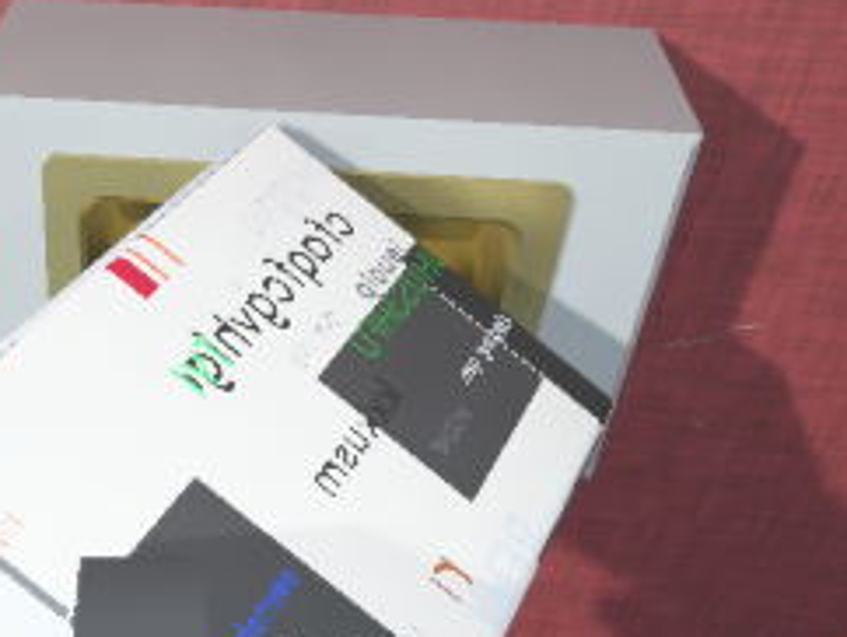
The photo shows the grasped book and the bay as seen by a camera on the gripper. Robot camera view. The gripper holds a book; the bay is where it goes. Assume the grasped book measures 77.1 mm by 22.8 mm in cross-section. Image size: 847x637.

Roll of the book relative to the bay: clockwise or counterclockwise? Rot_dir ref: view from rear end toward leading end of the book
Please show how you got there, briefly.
Across its leading end, its midline runs from (237, 171) to (576, 443)
Matched to the bay, that would run from (212, 257) to (626, 364)
So it's rolled about 26° clockwise
Answer: clockwise
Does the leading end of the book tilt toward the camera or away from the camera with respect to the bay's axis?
away
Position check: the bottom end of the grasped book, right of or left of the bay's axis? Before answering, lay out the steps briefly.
Leading end at (407, 307), bay at (293, 275)
Gap along the axis ≈ 14.5 mm
Pushed straight in, it lands at (405, 268)
Its miss has a component of 112.2 px right
Scale that way ≈ 5.49 px/mm
Offset = 112.2 / 5.49 = 20.4 mm
Answer: right
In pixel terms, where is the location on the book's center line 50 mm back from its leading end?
(293, 455)
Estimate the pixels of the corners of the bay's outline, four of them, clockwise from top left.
(85, 201), (519, 227), (492, 346), (88, 318)
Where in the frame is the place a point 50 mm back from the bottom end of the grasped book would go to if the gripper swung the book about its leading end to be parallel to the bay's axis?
(417, 478)
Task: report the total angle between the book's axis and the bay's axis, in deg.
22°
